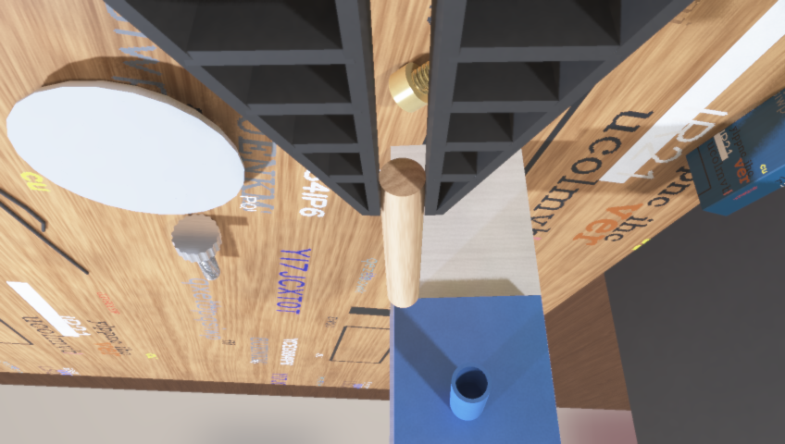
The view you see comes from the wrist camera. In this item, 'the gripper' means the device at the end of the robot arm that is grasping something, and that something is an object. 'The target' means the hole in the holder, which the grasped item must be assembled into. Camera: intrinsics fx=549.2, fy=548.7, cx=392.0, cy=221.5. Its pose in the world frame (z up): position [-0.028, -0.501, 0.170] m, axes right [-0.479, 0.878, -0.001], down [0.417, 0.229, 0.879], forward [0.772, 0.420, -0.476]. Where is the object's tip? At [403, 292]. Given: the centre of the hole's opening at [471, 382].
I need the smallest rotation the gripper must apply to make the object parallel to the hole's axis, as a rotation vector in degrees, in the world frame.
[-1, 1, 3]
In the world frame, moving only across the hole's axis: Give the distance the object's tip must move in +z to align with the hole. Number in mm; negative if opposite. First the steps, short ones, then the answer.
Move right ≈ 21.2 mm, along [-0.55, 0.84, 0.02]
Move away from the camera ≈ -23.1 mm, along [-0.01, 0.02, -1.00]
z: 21.2 × 0.02 + -23.1 × -1.0 = 23.5 mm
=> +23.5
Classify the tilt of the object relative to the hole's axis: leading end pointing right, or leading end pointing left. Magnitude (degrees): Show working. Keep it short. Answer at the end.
Leading end at [403, 292]
50 mm back along its center line: [402, 210]
If it were straight, that would be at [390, 215]
The difference has a component of 12.1 px right
At about 4.26 px/mm, that's 12.1 / 4.26 = 2.8 mm
Its rear end leans asin(2.8 / 50) = 3° that way, so its leading end points left
=> left, 3 degrees
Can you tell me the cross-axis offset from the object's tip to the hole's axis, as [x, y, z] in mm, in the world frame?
[-11.3, 17.4, 23.5]
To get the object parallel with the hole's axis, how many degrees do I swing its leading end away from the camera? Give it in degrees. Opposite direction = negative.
+1
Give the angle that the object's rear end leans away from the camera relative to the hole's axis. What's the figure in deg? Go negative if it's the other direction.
+1
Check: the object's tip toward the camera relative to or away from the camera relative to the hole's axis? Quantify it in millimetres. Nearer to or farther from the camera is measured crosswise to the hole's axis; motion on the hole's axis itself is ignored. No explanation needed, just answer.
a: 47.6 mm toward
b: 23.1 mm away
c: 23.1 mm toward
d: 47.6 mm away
b
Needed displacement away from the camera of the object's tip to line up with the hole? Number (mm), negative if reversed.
-23.1
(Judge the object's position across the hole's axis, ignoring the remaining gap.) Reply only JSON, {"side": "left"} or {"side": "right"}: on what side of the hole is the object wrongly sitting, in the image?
{"side": "left"}
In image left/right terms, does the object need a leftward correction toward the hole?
No
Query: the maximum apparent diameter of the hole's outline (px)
33 px
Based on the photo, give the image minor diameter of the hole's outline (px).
31 px
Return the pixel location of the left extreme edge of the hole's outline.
[455, 382]
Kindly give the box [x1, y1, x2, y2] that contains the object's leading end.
[387, 278, 419, 307]
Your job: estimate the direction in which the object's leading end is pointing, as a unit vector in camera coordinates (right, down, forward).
[0.02, 0.50, 0.87]
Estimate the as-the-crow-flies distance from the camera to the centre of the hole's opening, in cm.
18.7 cm
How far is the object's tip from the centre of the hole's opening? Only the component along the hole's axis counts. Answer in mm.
Hard to tell when looking along the axis: about 12 to 32 mm. A look from the side would help.
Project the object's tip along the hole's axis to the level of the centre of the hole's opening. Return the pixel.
[406, 314]
